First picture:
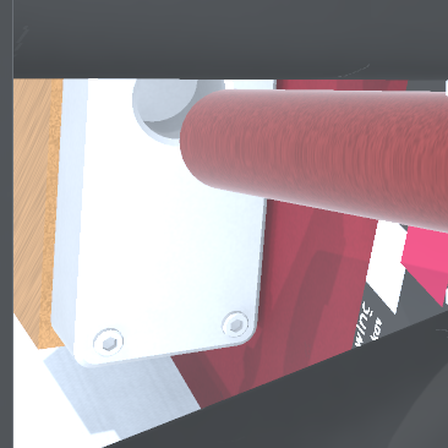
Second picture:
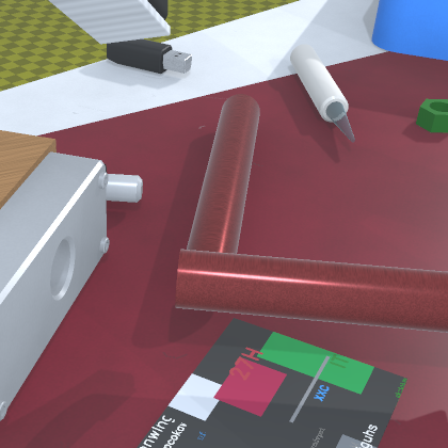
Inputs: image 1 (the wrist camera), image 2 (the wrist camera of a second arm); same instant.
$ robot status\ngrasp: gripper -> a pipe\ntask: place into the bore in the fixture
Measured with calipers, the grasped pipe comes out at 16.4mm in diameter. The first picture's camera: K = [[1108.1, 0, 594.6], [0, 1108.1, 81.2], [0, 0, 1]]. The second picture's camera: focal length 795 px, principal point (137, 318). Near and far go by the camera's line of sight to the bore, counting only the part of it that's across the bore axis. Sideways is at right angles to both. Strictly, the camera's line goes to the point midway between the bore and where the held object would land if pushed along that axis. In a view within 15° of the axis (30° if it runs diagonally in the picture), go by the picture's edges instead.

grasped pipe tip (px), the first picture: (230, 139)
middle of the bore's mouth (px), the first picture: (184, 97)
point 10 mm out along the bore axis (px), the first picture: (203, 107)
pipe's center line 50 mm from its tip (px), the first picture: (383, 155)
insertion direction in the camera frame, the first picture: [-0.63, -0.19, 0.76]
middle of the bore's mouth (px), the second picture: (63, 268)
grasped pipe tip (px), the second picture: (178, 278)
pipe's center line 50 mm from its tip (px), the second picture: (360, 294)
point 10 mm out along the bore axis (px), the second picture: (95, 274)
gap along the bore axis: 34.6 mm
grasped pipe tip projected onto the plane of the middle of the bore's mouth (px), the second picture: (62, 255)
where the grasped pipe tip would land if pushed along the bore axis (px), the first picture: (159, 97)

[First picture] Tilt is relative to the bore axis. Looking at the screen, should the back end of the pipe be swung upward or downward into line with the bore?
downward

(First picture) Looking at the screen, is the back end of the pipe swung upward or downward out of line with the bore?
upward

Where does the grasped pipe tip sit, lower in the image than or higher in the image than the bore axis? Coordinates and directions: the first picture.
lower

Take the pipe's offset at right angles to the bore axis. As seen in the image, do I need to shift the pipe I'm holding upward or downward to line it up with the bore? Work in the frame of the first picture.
upward

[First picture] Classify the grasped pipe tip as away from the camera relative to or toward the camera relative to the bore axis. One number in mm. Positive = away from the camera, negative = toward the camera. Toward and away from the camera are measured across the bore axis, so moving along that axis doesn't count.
-3.9

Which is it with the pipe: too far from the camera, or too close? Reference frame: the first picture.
Too close to the camera, 3.9 mm.

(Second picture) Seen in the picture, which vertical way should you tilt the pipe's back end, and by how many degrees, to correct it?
Down, 6.2°

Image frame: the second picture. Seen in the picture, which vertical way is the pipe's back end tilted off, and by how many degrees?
Up, 6.2°
